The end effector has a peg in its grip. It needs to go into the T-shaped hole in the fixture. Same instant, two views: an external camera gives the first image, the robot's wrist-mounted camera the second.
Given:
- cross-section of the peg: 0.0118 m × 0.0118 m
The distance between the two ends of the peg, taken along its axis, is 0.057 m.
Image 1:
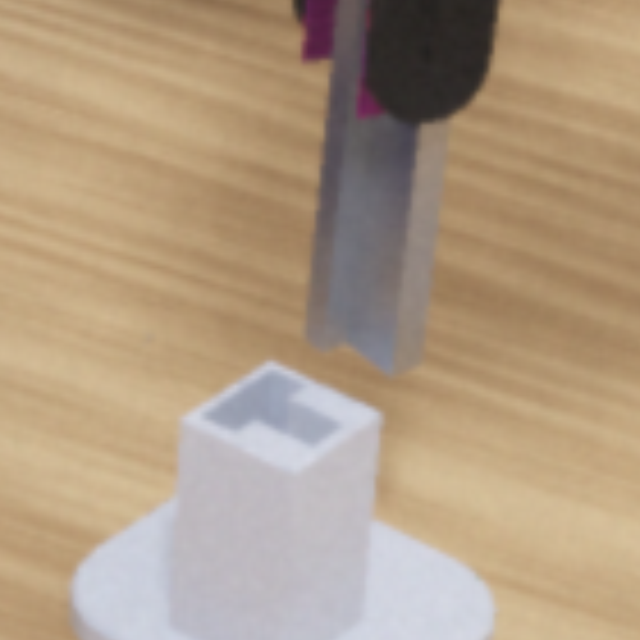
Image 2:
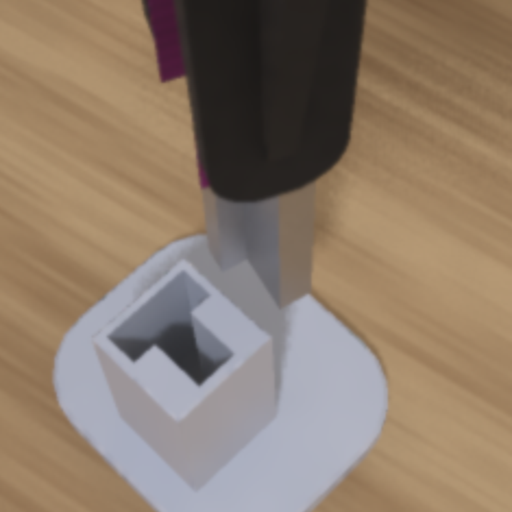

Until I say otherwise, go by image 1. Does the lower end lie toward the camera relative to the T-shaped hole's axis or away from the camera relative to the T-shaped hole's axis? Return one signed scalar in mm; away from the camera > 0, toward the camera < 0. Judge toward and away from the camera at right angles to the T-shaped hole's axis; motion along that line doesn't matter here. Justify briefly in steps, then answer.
Image 1: lower end at [374, 349], T-shaped hole at [282, 413]
Image 2: lower end at [271, 266], T-shaped hole at [180, 336]
Let g be the gap along the axis, d the offset away from image 1's camera, and s the offset to the right in image 1
s ≈ 10.0 mm
In image 1 it looks 8.1 mm out along the axis: 0.83 g + 0.55 d - 0.01 s = 8.1
In image 2 it looks 6.3 mm out along the axis: 0.41 g + 0.84 d - 0.36 s = 6.3
Solving: g = 3.1 mm, d = 10.3 mm
Answer: 10.3
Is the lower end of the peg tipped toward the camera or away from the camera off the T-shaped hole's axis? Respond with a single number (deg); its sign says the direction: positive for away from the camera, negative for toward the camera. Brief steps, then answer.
If it were straight, the peg would be seen about 58° from end-on
It's seen about 57° from end-on
Its upper end leans 58 - 57 = 1° toward the camera, so its lower end points away from the camera
Answer: 1
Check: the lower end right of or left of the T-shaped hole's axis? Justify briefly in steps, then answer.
Lower end at [374, 349], T-shaped hole at [282, 413]
Gap along the axis ≈ 3.0 mm
Pushed straight in, it lands at [372, 371]
Its miss has a component of 86.1 px right
Scale that way ≈ 8.63 px/mm
Offset = 86.1 / 8.63 = 10.0 mm
Answer: right
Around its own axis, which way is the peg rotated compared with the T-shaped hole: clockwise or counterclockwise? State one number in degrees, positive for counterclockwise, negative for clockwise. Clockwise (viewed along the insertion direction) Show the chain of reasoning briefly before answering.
Across its lower end, its midline runs from [334, 364] to [412, 335]
Matched to the T-shaped hole, that would run from [343, 370] to [403, 329]
So it's rolled about 14° clockwise
Answer: -14
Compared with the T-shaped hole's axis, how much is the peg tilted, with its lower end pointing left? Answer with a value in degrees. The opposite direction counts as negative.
1
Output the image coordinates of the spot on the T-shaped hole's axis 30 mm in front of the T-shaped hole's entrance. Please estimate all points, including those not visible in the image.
[299, 187]
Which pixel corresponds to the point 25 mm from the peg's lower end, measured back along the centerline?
[394, 165]
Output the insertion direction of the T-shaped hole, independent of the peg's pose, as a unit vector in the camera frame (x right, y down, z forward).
[-0.10, 0.89, 0.44]
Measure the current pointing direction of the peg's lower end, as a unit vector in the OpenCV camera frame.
[-0.12, 0.88, 0.45]
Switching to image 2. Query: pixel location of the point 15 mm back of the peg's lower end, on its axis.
[270, 209]
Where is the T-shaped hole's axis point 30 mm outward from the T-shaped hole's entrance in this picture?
[155, 222]
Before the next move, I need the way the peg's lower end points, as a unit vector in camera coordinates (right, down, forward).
[0.00, 0.41, 0.91]
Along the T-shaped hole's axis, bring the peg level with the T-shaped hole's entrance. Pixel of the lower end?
[272, 276]
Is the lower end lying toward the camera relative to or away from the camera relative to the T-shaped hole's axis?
away
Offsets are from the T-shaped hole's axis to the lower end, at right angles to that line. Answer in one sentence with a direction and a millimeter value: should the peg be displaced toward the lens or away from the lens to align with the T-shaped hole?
It should be displaced 6.7 mm toward the lens.
